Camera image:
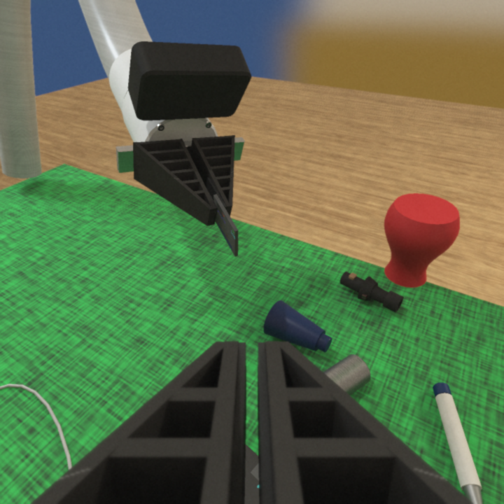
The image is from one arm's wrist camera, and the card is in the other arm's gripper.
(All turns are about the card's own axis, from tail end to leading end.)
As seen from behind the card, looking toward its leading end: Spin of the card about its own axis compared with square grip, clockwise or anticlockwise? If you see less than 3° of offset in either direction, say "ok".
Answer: Clockwise
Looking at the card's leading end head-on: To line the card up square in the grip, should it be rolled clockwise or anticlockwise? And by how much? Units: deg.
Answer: 12° clockwise
